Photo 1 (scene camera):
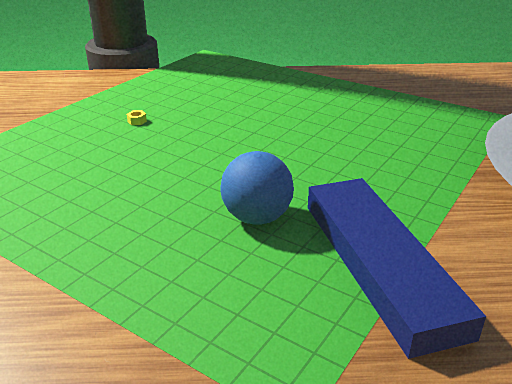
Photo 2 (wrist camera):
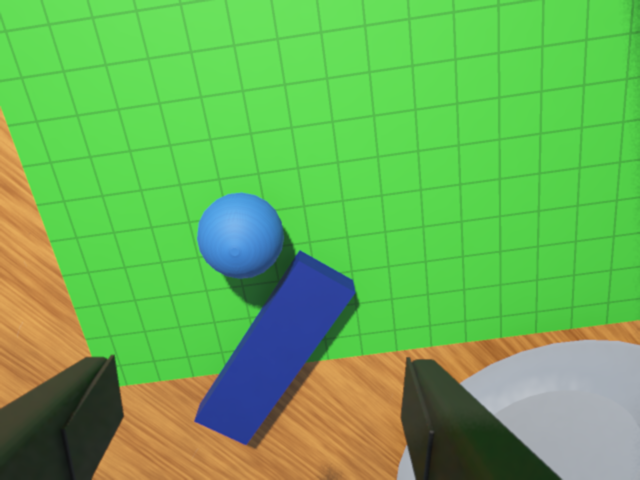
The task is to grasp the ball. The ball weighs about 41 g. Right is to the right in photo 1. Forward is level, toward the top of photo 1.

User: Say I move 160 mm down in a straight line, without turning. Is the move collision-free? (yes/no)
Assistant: yes
